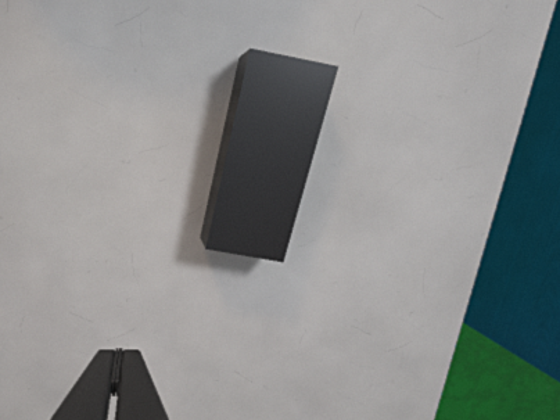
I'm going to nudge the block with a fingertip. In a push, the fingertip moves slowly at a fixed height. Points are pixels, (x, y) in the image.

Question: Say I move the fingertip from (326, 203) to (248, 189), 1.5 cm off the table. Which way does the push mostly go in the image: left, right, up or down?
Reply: left

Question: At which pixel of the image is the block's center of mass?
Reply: (261, 161)

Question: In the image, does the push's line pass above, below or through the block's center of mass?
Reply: Below it

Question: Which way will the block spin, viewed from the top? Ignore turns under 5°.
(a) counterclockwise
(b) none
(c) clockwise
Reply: c
